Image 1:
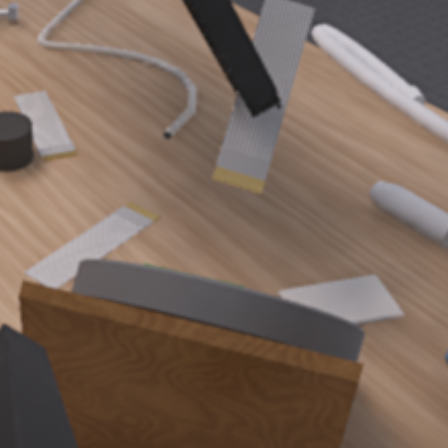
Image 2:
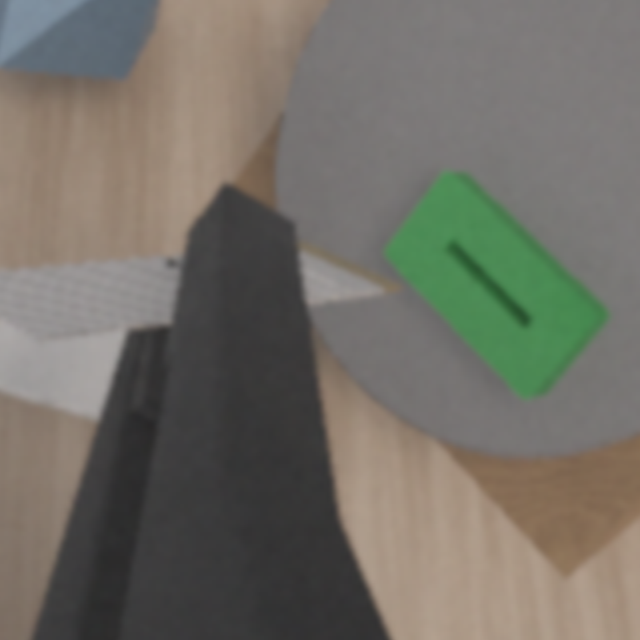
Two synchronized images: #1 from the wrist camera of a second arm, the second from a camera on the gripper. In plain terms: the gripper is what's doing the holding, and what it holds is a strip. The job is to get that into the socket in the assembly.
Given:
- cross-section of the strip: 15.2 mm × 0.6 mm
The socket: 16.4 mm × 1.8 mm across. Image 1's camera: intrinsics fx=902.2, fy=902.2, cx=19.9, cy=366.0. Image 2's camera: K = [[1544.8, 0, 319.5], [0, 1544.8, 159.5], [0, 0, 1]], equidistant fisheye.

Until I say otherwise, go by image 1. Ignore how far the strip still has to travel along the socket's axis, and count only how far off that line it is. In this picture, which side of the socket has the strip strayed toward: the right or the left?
It has strayed toward the right.
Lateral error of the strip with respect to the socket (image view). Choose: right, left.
Right
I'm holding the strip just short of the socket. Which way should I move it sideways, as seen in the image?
Left.
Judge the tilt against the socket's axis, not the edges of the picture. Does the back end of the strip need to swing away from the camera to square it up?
No
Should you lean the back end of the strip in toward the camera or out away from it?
toward
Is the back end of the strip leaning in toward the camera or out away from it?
away
